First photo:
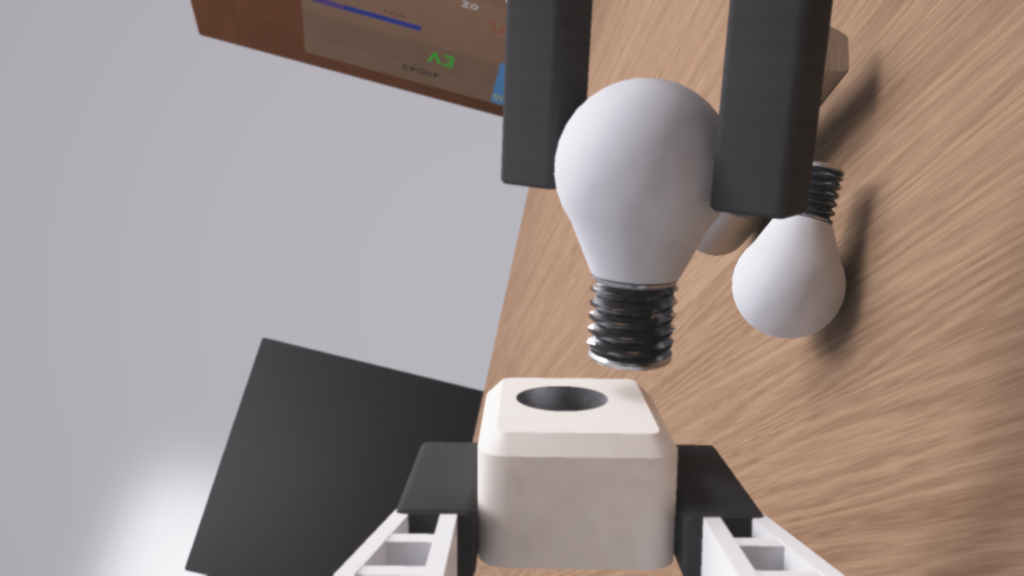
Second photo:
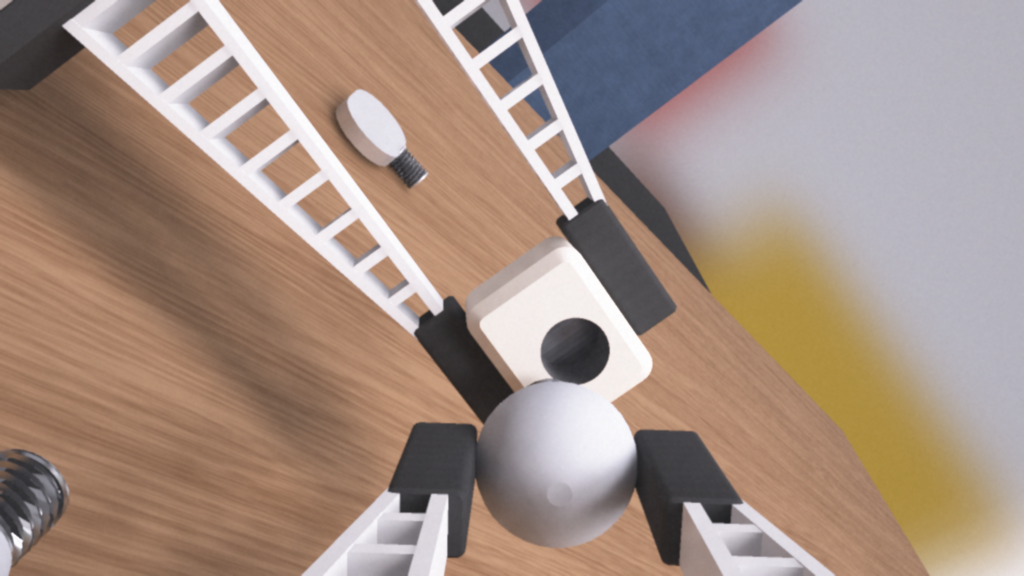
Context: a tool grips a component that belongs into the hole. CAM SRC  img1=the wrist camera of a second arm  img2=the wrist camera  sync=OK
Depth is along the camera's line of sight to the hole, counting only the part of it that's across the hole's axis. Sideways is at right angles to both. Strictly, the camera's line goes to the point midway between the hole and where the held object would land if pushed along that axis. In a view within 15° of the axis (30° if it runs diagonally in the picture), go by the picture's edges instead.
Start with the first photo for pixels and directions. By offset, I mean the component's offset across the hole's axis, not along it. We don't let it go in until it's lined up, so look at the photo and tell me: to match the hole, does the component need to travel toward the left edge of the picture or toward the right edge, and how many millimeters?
Toward the left edge, 9 mm
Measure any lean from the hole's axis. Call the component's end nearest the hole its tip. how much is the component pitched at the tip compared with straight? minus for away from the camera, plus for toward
-5°
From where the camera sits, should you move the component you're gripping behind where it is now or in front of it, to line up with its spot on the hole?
In front
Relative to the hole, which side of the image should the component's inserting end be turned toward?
Right
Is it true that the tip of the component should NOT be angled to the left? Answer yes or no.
yes
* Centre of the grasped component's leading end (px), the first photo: [629, 357]
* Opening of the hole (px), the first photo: [561, 398]
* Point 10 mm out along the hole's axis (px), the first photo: [563, 325]
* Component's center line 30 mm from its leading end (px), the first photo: [645, 138]
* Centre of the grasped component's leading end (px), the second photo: [549, 410]
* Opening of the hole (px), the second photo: [575, 351]
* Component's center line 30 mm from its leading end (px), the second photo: [556, 473]
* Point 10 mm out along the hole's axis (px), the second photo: [584, 368]
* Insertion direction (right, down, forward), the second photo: [-0.07, -0.21, 0.98]
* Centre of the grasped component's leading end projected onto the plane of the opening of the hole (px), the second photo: [546, 401]
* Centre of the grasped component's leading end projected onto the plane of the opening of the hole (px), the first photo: [628, 389]
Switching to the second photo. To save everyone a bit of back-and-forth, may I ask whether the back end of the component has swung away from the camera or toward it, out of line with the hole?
Toward
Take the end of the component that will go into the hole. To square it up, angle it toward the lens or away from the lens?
Toward the lens
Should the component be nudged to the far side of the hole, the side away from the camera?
No
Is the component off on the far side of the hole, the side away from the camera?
Yes
